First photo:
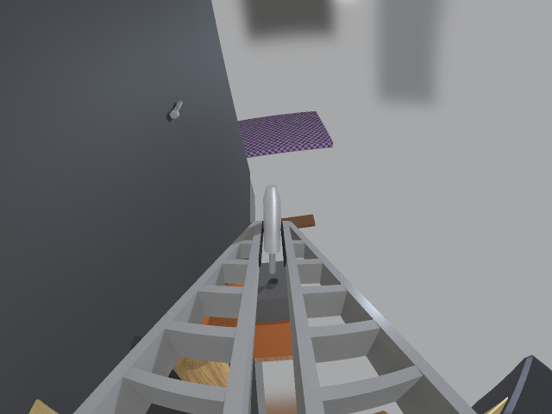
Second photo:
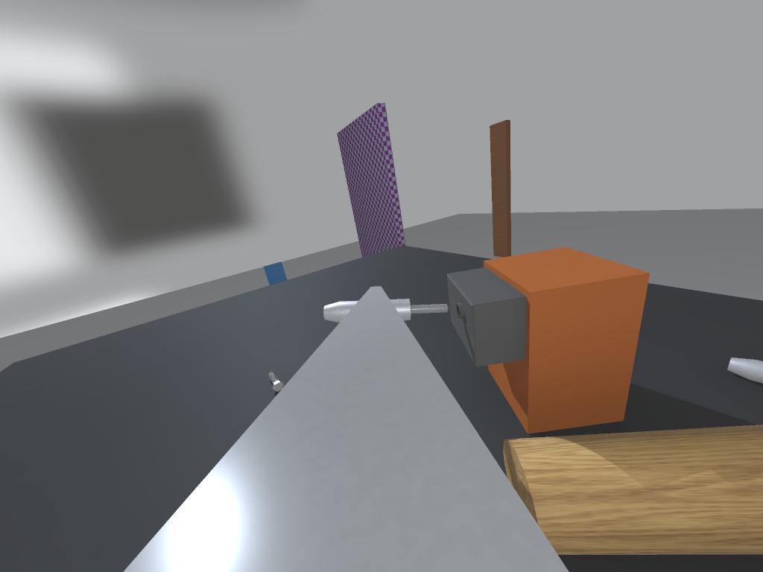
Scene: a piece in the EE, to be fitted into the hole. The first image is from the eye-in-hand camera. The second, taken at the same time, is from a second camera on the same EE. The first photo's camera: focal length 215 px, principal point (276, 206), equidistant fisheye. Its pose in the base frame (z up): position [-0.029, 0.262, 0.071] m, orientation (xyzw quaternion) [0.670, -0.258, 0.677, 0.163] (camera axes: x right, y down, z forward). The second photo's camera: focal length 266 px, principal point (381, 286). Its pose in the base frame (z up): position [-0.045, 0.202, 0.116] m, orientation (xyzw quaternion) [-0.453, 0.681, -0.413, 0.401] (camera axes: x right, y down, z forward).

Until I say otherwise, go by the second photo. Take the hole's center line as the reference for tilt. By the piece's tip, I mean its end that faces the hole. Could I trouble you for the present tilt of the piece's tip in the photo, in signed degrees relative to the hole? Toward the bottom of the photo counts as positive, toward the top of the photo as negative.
+7°
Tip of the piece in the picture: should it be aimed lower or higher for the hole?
higher
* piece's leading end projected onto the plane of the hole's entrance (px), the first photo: (273, 276)
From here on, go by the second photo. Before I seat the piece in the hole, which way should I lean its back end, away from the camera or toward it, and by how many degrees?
Away from the camera, by 4 degrees.
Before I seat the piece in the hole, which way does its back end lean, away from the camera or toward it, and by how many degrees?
Toward the camera, by 4 degrees.
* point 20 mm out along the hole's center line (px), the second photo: (414, 317)
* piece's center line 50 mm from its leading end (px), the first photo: (272, 199)
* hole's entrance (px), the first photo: (273, 281)
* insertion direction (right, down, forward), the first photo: [0.13, 0.93, 0.34]
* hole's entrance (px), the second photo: (458, 310)
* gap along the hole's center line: 4 mm
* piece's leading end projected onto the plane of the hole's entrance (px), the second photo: (455, 306)
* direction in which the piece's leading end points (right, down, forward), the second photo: [1.00, -0.04, 0.00]
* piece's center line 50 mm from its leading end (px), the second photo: (341, 312)
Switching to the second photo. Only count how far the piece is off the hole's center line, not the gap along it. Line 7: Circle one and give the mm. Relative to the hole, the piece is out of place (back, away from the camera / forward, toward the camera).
Back, away from the camera, 4 mm
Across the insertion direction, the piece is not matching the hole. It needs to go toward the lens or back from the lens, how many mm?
Toward the lens, 4 mm.
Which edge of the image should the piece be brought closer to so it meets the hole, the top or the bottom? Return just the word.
bottom
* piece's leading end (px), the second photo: (447, 308)
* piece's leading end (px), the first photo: (272, 272)
